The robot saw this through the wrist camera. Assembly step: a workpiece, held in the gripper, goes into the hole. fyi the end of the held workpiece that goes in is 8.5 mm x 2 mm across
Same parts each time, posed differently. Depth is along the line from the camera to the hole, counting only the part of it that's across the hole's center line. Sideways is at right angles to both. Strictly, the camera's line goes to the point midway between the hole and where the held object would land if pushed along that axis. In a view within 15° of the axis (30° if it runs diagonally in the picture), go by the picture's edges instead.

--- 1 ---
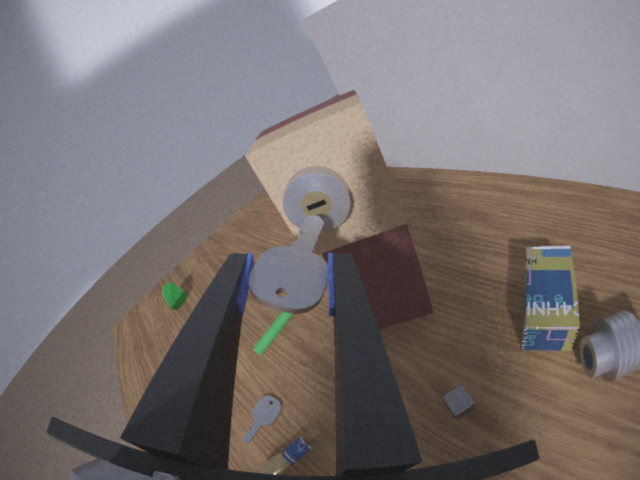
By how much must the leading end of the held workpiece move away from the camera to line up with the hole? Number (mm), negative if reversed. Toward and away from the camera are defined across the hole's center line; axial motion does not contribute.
-0.1
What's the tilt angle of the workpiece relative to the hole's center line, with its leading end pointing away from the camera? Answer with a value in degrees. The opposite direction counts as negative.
-8
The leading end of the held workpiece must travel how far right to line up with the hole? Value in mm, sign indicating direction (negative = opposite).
-0.2
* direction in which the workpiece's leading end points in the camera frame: [0.26, -0.66, 0.71]

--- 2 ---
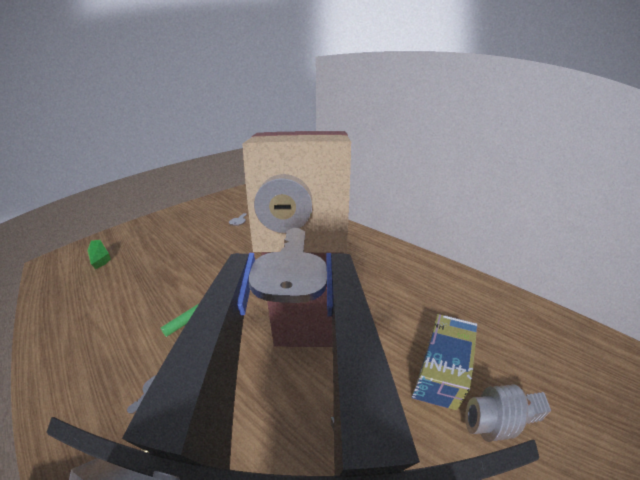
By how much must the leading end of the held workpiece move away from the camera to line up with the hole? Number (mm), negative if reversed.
2.5
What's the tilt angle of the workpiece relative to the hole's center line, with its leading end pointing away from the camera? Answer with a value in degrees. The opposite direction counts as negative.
0
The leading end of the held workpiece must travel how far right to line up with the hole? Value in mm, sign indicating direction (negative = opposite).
-8.8
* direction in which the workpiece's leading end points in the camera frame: [0.00, -0.47, 0.88]

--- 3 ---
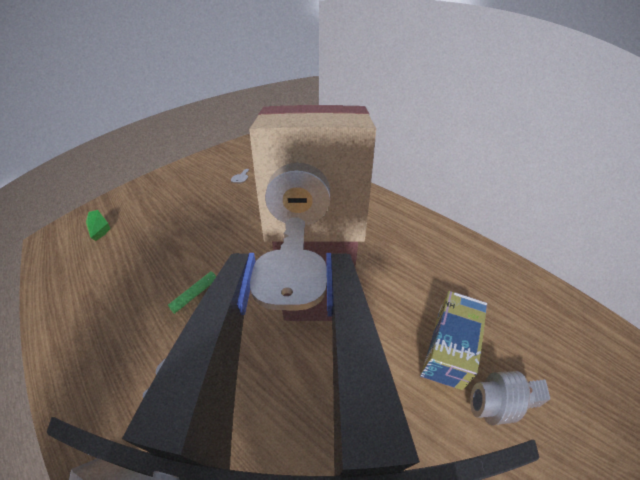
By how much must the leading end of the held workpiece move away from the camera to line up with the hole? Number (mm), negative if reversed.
0.0
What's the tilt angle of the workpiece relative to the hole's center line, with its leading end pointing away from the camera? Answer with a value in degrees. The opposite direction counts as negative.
0
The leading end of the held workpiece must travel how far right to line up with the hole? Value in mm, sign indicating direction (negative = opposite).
0.0
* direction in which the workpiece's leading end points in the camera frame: [0.00, -0.64, 0.77]

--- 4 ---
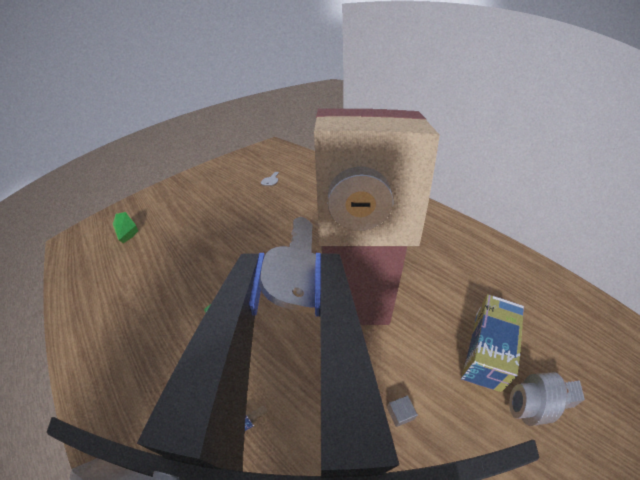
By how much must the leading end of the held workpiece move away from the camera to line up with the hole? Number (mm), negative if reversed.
0.7
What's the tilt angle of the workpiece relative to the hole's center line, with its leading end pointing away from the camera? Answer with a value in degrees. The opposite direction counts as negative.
-1
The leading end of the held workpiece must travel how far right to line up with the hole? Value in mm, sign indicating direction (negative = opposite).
26.3
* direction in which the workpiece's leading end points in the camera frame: [0.00, -0.64, 0.77]

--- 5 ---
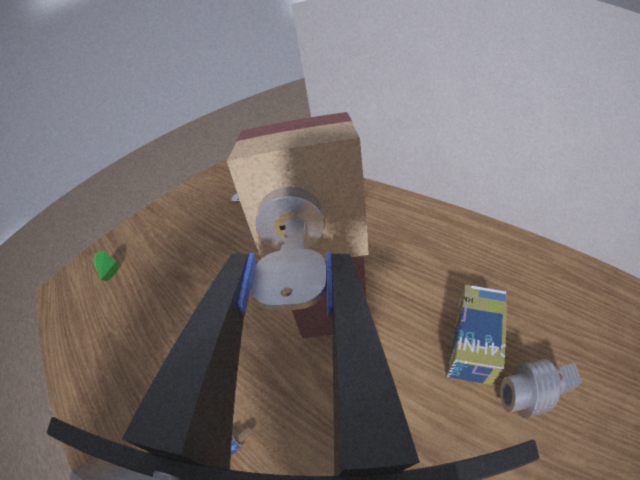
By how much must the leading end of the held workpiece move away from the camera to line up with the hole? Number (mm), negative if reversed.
5.9
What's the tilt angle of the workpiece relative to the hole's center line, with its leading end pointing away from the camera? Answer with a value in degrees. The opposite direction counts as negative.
0
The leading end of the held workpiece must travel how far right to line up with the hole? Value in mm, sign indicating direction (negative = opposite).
-2.4
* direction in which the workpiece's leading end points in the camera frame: [0.00, -0.64, 0.77]

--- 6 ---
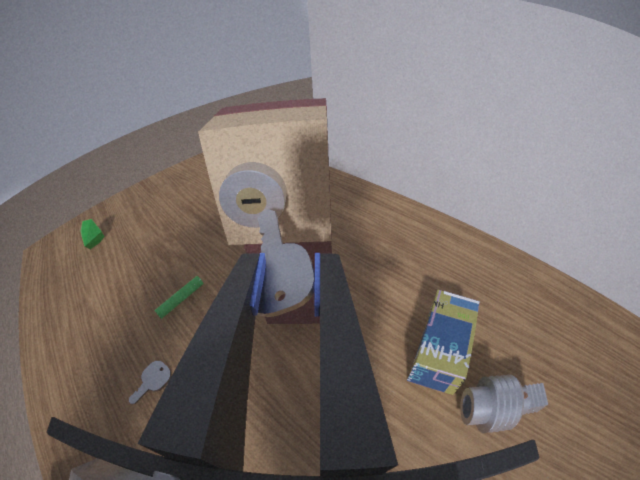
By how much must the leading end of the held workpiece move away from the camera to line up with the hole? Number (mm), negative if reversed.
3.8
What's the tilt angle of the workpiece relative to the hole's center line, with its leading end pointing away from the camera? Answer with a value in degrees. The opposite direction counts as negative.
-4
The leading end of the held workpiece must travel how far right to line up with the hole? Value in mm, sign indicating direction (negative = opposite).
-7.7
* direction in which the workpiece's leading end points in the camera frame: [-0.24, -0.74, 0.63]

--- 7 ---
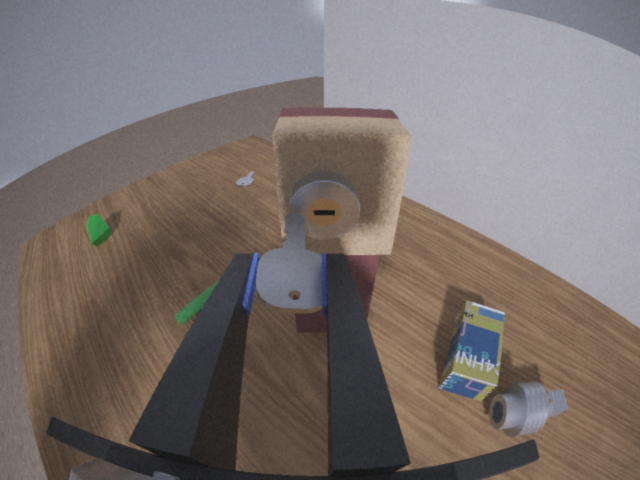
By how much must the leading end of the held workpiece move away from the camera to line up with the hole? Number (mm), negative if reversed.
0.0
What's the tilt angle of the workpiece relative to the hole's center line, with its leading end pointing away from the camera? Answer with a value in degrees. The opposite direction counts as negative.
-6
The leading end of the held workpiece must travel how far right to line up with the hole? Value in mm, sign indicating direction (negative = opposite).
13.1
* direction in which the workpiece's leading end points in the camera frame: [-0.06, -0.71, 0.70]

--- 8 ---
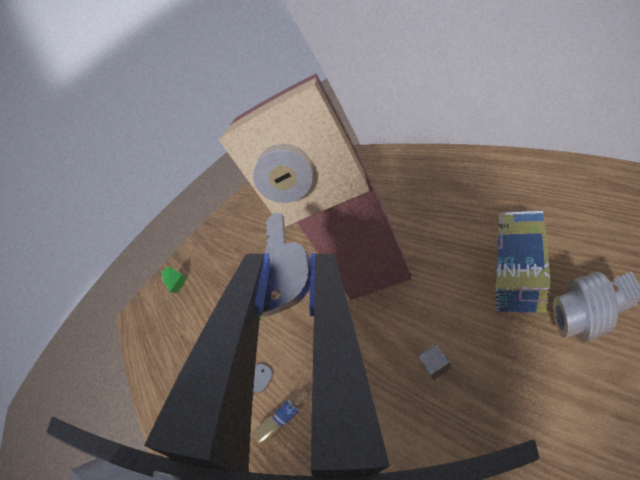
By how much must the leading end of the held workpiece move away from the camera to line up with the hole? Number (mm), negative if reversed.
-1.4
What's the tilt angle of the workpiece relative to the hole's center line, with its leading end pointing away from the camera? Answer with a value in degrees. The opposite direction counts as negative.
-3
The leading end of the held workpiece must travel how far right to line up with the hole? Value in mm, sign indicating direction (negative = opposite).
0.0
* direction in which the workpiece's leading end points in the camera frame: [-0.13, -0.70, 0.70]
